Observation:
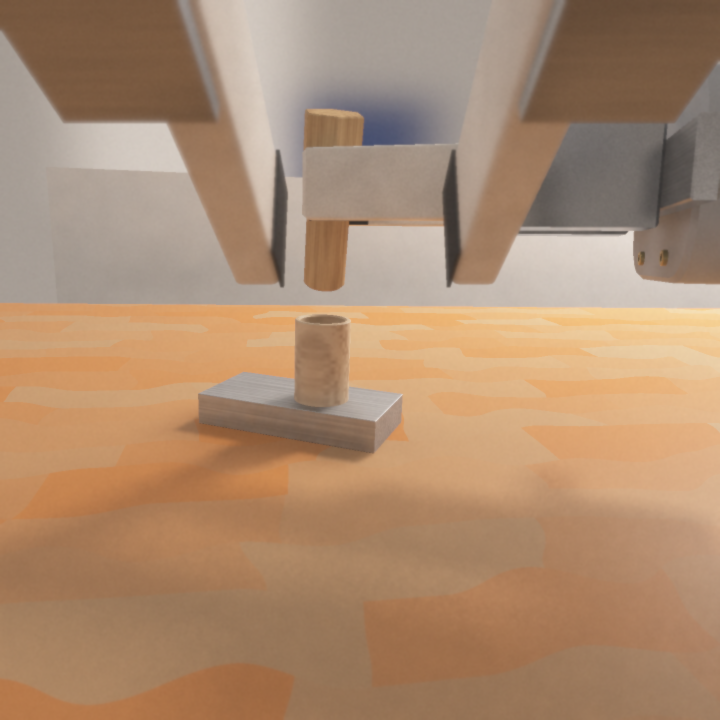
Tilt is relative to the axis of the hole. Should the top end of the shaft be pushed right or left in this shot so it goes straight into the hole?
Left.

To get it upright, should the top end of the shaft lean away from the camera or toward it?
away

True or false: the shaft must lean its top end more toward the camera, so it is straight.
False
